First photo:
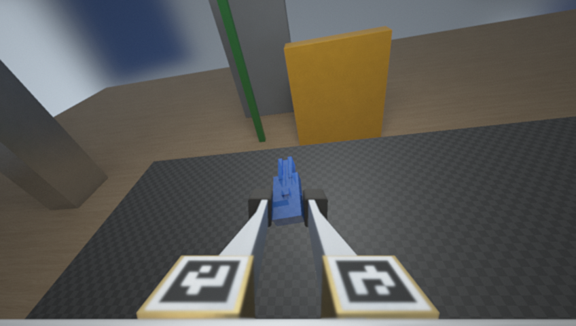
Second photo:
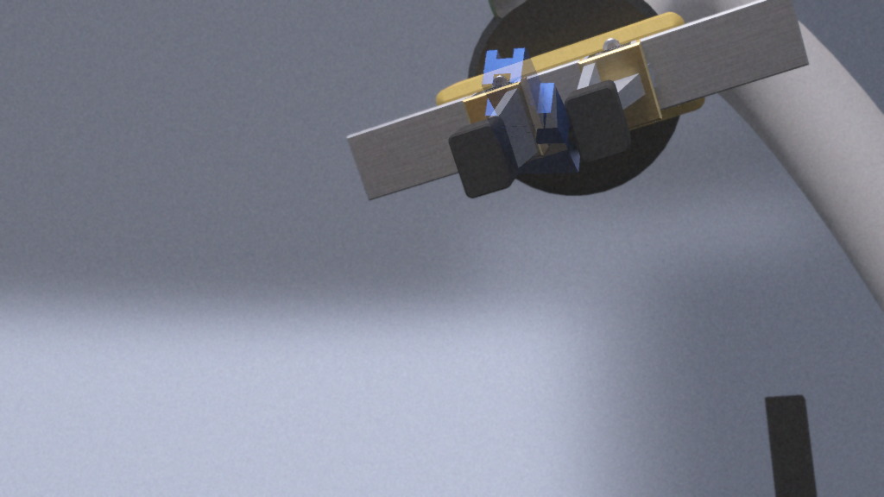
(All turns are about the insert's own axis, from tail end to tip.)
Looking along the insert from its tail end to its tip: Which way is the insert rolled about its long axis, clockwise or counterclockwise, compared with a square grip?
counterclockwise
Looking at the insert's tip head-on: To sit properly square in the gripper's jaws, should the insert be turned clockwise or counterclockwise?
counterclockwise
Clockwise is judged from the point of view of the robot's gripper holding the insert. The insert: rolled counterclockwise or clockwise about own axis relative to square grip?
counterclockwise
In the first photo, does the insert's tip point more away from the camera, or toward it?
away
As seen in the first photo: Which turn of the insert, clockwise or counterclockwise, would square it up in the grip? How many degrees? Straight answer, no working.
16° clockwise
